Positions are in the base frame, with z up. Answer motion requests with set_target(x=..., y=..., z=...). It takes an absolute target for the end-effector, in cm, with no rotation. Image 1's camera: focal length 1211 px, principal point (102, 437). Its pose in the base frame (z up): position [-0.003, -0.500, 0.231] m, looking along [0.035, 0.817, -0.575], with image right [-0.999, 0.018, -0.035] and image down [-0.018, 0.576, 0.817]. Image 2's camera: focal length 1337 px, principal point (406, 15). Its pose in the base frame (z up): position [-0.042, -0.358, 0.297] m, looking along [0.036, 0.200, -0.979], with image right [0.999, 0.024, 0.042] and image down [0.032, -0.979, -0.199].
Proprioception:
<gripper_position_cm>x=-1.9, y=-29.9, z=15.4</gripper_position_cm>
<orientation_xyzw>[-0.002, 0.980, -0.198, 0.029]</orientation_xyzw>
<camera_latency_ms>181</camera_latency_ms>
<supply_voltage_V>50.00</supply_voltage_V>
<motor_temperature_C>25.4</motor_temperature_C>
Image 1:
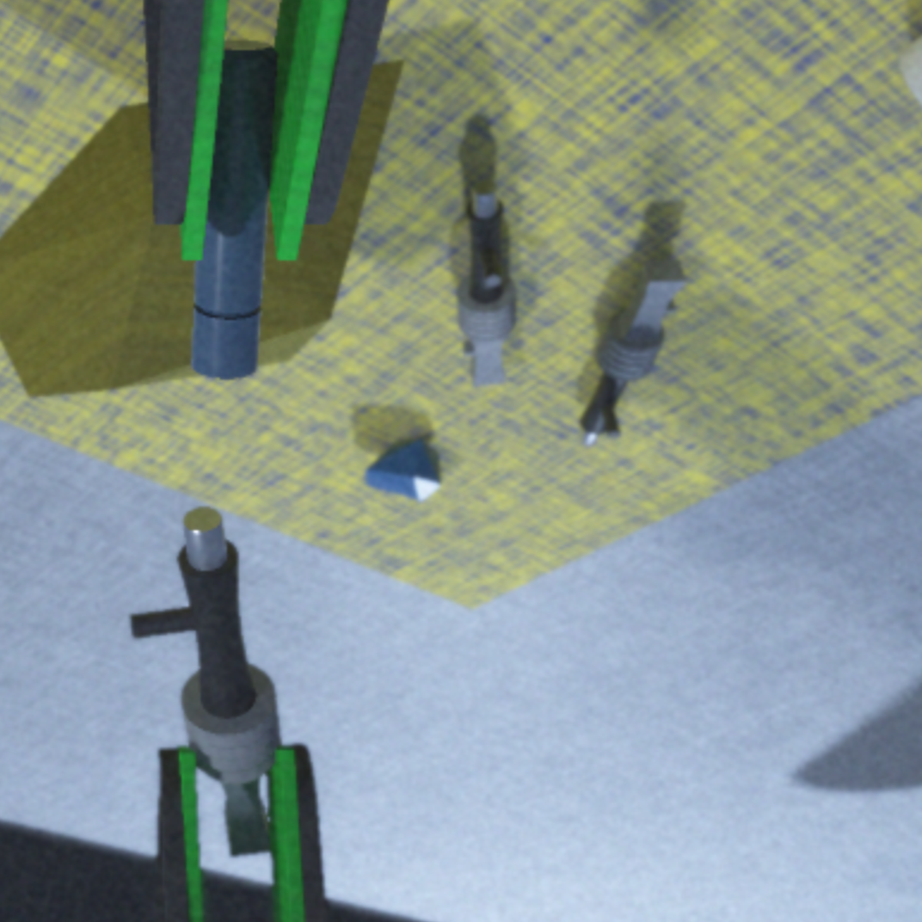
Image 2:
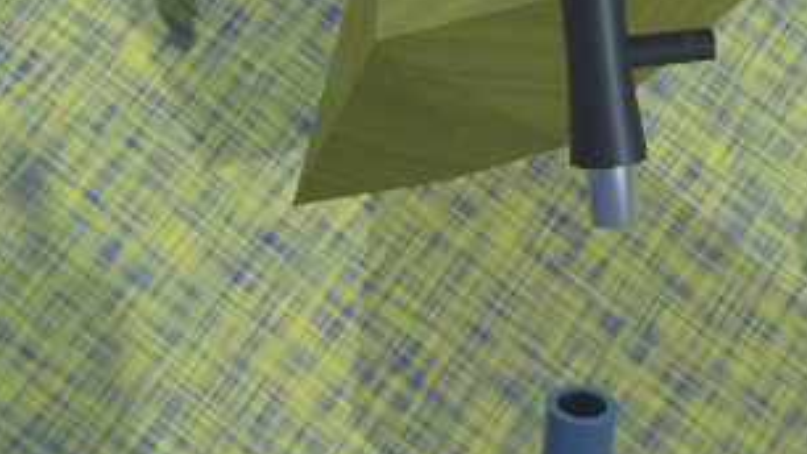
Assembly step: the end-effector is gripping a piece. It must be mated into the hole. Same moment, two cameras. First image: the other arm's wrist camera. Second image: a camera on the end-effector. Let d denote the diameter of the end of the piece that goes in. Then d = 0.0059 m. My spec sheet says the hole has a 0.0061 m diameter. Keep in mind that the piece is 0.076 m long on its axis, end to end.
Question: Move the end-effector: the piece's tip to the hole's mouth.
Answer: set_target(x=-2.1, y=-32.0, z=14.3)

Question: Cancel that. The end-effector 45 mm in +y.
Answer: set_target(x=-1.9, y=-25.4, z=15.4)
